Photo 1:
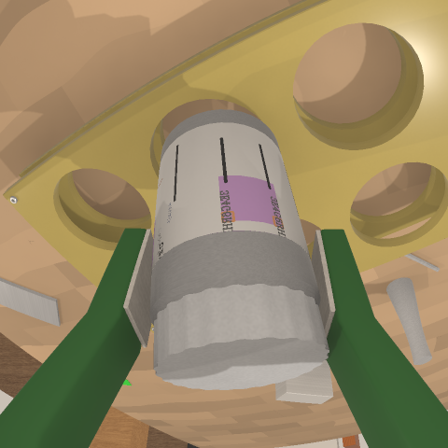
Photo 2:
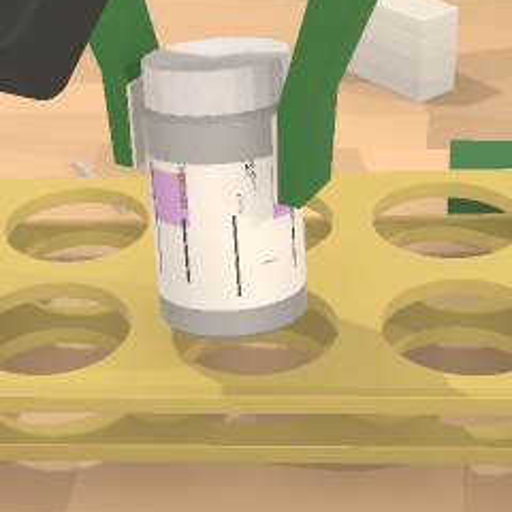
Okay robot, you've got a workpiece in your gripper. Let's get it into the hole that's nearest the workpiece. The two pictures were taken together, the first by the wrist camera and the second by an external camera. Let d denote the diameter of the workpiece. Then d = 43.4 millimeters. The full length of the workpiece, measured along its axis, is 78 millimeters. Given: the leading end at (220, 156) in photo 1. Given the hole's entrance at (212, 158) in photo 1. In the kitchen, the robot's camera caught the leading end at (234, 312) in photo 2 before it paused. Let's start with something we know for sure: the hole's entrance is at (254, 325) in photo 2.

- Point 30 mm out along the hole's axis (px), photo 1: (203, 206)
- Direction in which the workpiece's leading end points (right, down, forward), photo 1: [-0.13, -0.69, 0.71]

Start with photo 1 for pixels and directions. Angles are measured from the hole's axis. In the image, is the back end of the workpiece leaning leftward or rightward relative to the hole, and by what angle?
Rightward, 9°
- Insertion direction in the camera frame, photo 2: [0.08, 0.83, 0.56]
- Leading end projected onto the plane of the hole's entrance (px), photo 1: (221, 147)
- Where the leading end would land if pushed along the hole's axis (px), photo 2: (234, 330)
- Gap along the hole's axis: 6.5 mm

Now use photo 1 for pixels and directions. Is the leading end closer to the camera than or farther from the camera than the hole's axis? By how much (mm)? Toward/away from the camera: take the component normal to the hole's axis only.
5.5 mm closer

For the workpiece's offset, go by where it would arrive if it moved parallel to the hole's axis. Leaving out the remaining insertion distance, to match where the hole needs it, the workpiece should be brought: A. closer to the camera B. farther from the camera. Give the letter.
B
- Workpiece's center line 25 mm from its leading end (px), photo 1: (224, 206)

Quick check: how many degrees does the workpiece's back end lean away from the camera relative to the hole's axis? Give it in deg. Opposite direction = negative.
7

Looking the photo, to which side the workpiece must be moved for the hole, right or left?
Left
